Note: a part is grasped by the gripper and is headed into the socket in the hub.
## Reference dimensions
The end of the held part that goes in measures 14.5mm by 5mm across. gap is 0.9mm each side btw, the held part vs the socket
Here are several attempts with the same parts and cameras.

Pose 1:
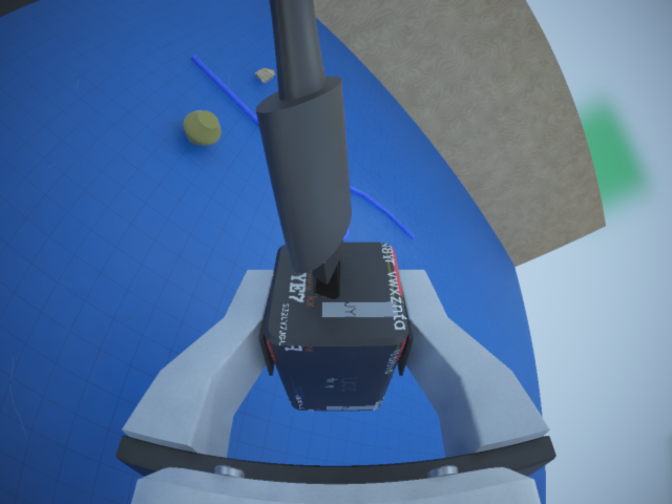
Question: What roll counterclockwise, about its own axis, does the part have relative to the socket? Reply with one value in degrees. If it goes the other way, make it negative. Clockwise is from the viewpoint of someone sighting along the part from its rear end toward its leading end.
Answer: -18
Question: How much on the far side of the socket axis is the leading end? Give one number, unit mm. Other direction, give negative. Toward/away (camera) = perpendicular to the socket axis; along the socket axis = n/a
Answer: 2
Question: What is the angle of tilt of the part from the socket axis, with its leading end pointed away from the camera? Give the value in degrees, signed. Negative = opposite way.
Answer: -3
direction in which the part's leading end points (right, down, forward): [0.09, 0.75, 0.65]

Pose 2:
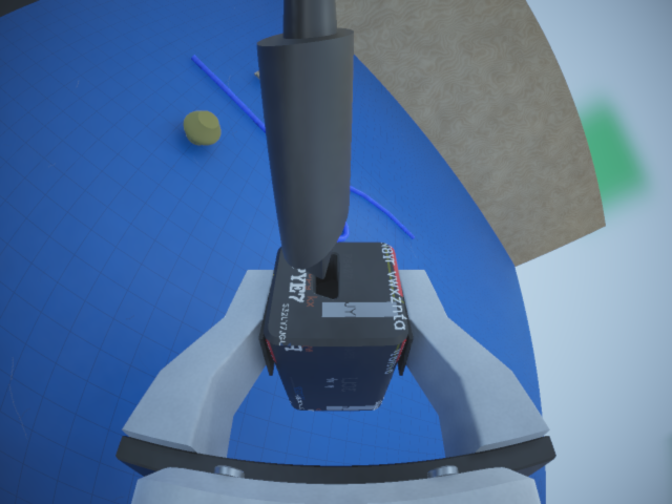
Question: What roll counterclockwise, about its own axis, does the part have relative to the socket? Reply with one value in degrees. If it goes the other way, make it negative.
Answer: -10
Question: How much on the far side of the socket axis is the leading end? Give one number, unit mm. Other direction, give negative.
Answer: -6
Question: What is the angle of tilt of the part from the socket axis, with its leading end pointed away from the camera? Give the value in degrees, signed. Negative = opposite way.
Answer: 0
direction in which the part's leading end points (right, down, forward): [0.00, 0.72, 0.70]

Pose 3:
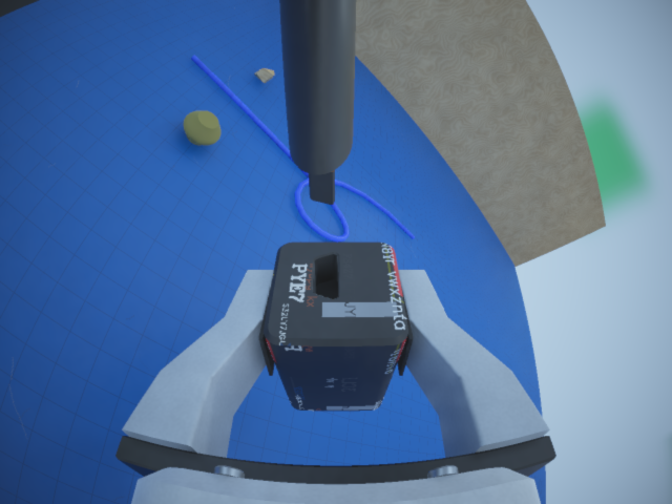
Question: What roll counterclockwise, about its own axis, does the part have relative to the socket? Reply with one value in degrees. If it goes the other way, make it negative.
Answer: 0
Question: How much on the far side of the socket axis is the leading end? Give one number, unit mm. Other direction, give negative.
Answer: 0
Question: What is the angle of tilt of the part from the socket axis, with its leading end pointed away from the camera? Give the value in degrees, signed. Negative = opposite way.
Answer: 0
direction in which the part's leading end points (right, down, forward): [0.00, 0.72, 0.70]

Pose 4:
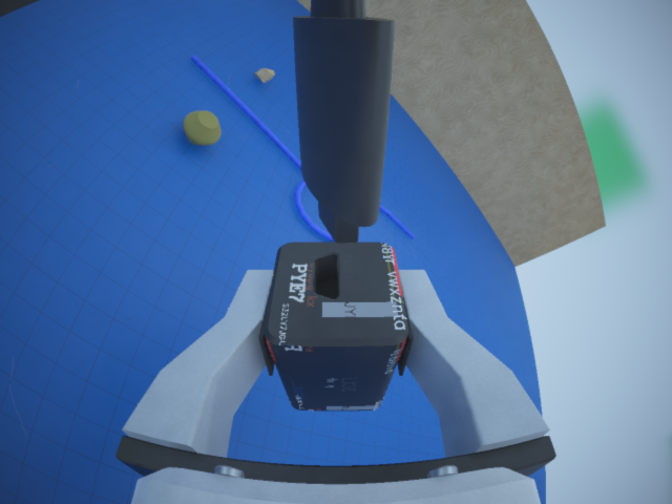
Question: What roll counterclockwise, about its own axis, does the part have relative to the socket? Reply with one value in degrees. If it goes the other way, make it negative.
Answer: 24
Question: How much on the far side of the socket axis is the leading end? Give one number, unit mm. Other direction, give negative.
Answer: 1
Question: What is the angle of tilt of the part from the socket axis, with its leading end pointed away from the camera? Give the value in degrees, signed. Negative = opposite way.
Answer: 0
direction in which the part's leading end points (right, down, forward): [0.00, 0.72, 0.70]

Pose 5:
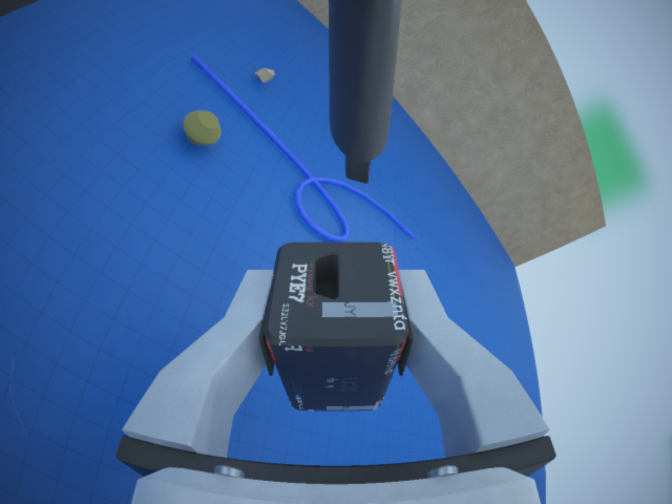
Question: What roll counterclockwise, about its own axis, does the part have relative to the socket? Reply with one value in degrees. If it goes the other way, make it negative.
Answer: 0
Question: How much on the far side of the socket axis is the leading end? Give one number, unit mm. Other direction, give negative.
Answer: 8
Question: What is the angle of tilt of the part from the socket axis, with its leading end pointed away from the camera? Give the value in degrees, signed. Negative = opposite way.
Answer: 8
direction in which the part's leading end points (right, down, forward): [0.00, 0.62, 0.79]

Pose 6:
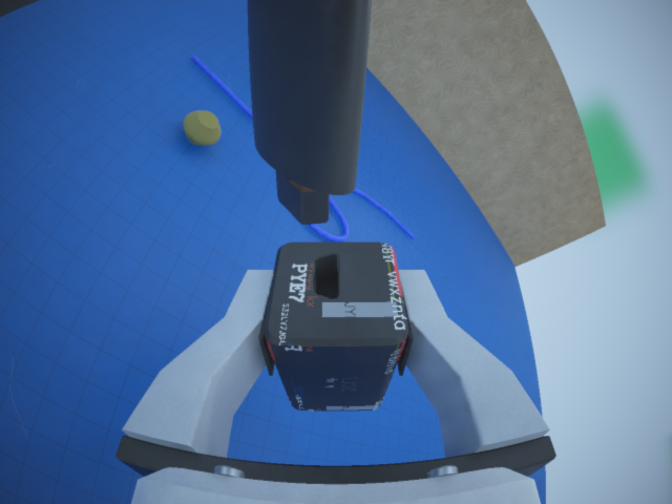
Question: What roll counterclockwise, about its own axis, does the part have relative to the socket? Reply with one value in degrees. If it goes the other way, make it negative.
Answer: 35
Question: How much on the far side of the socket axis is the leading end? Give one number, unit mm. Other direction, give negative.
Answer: -5
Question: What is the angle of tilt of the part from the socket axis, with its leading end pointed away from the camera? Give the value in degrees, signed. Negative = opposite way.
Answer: -1
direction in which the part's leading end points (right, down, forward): [-0.05, 0.73, 0.68]

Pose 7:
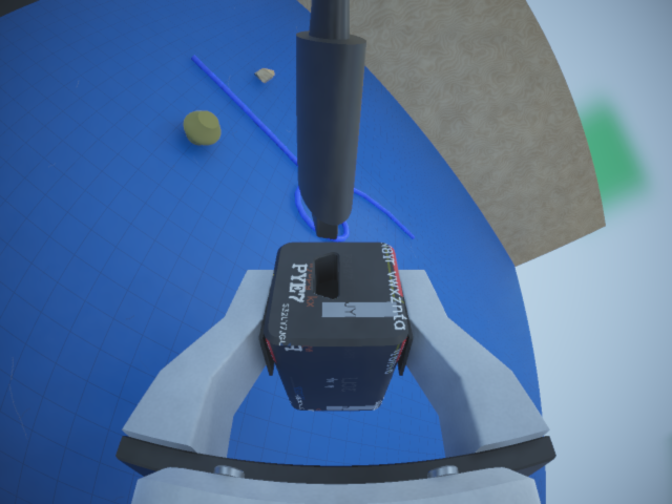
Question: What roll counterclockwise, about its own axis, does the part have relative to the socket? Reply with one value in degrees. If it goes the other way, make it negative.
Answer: 11
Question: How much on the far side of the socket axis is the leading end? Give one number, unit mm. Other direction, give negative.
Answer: 7
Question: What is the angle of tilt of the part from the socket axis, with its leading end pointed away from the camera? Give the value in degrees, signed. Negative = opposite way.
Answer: 0
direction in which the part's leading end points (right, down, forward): [-0.04, 0.72, 0.70]

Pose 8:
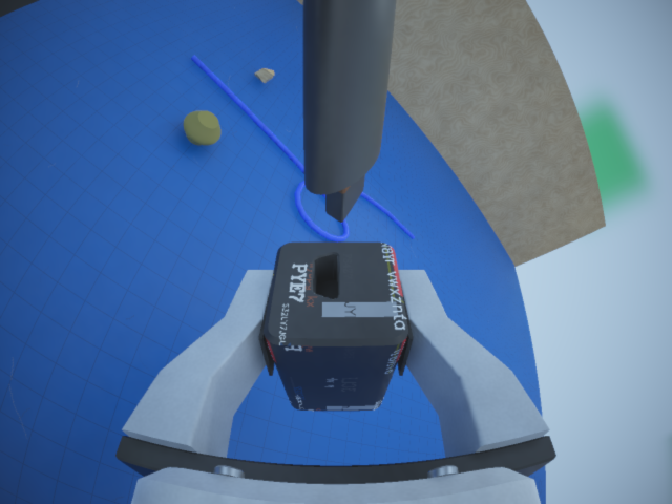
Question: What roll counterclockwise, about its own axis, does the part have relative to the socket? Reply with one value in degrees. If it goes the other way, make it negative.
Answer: -22
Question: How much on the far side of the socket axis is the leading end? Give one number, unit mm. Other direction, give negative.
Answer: 2
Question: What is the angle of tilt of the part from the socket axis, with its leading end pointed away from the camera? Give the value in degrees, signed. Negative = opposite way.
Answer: 0
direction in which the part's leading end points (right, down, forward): [-0.04, 0.72, 0.70]
